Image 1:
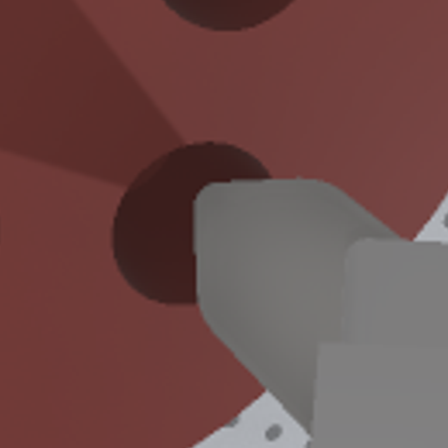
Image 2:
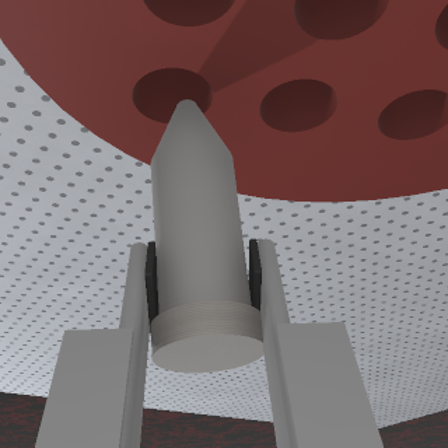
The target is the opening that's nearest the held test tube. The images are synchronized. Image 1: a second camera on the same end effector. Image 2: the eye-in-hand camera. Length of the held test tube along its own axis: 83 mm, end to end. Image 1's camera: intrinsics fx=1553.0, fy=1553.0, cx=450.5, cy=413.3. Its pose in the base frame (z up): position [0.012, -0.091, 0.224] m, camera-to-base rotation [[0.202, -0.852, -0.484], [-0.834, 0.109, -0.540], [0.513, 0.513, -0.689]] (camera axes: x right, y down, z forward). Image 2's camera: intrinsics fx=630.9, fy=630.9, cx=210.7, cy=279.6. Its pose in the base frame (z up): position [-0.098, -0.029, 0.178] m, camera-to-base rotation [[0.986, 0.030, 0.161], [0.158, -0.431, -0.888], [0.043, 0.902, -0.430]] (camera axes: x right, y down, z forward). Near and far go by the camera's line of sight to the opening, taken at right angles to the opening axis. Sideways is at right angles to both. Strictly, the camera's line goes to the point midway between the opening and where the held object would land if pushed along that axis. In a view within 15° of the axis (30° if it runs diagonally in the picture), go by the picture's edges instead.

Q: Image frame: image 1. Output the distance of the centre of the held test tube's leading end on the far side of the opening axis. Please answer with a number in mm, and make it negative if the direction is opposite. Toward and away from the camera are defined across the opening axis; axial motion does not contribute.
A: -2.3
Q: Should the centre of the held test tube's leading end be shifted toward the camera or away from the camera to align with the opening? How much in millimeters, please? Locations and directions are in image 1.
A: away, 2.3 mm
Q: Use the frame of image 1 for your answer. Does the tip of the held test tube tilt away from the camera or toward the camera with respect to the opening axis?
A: away
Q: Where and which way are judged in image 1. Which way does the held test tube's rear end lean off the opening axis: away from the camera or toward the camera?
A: toward
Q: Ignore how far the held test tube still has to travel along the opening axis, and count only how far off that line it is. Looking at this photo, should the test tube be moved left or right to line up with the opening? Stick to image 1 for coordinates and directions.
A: It should be moved left.
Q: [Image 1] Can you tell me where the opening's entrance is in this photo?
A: [197, 226]
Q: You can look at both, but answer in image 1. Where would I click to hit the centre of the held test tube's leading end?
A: [215, 203]
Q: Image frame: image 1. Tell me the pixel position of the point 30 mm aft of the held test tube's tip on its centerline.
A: [312, 293]
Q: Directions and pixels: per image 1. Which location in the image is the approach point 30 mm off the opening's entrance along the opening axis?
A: [290, 325]
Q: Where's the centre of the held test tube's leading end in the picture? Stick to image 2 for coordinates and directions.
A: [186, 106]
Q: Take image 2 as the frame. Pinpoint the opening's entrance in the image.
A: [172, 97]
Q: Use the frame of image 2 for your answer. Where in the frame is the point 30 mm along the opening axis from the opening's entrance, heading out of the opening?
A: [174, 176]
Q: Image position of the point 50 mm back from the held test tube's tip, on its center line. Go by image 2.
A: [199, 244]
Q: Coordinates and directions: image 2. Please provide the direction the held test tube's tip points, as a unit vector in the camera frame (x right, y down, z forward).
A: [-0.09, -0.90, 0.43]
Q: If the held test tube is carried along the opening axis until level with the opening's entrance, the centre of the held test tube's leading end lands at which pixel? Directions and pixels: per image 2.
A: [186, 100]
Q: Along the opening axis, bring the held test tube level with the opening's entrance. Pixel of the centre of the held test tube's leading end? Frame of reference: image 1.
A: [208, 196]
